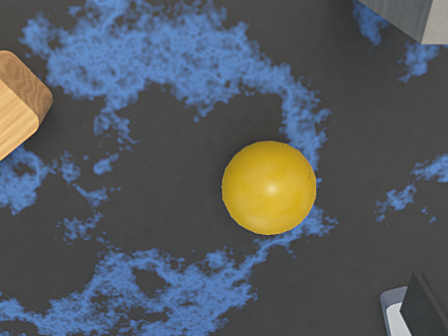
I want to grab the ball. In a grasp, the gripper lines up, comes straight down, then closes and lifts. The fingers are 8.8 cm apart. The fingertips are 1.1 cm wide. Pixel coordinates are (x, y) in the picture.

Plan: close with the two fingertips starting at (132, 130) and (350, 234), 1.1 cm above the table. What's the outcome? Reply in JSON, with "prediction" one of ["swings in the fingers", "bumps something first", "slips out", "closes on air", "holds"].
{"prediction": "holds"}
